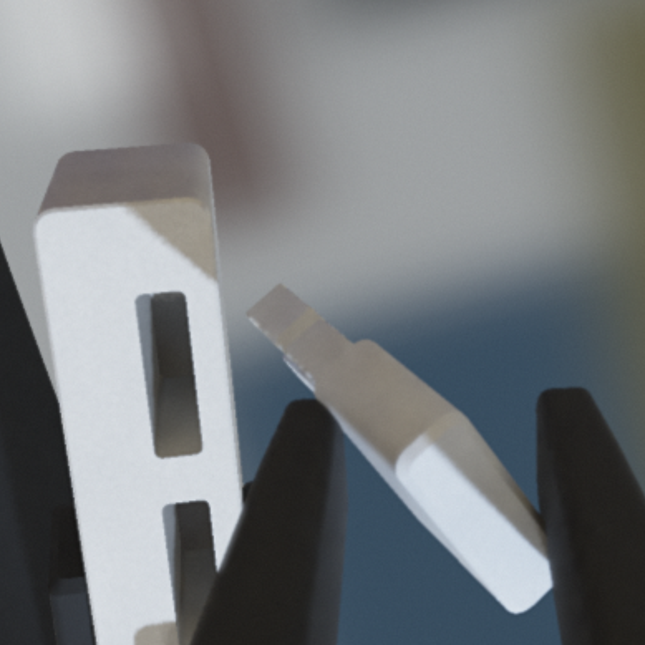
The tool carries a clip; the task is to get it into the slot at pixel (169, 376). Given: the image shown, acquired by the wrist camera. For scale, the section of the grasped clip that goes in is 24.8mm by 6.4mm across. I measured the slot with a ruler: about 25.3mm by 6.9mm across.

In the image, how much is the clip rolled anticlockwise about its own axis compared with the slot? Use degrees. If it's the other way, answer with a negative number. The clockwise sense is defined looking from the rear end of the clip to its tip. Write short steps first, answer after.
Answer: Across its tip, its midline runs from [290, 367] to [324, 336]
Matched to the slot, that would run from [286, 357] to [328, 346]
So it's rolled about 31° anticlockwise
Answer: 31

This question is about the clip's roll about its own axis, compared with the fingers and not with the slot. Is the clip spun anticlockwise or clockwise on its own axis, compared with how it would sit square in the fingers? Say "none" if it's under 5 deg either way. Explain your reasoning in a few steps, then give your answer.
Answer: Across its tip, its midline runs from [290, 367] to [324, 336]
Square in the fingers, that would run from [286, 357] to [328, 346]
So it's rolled about 31° anticlockwise
Answer: anticlockwise

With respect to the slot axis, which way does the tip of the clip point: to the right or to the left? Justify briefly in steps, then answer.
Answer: Tip at [307, 351]
50 mm back along its center line: [491, 520]
If it were straight, that would be at [345, 547]
The difference has a component of 151.3 px to the right
At about 9.47 px/mm, that's 151.3 / 9.47 = 16.0 mm
Its rear end leans asin(16.0 / 50) = 19° that way, so its tip points to the left
Answer: left

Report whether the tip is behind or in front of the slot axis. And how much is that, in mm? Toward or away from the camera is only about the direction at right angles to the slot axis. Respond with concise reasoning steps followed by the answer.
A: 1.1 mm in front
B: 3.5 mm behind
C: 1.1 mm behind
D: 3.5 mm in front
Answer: Tip at [307, 351], slot at [169, 376]
Gap along the axis ≈ 2.9 mm
Pushed straight in, it lands at [305, 343]
Its miss has a component of 22.5 px toward the viewer
Scale that way ≈ 6.52 px/mm
Offset = 22.5 / 6.52 = 3.5 mm
Answer: D

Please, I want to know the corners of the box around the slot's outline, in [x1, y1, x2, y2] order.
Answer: [133, 289, 204, 459]

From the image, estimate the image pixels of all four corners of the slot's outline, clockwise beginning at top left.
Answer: [133, 294], [185, 289], [204, 454], [154, 459]

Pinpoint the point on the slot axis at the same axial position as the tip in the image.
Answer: [169, 385]

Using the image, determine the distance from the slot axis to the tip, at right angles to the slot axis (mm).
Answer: 19.3 mm

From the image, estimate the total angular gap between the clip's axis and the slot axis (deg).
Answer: 19 deg
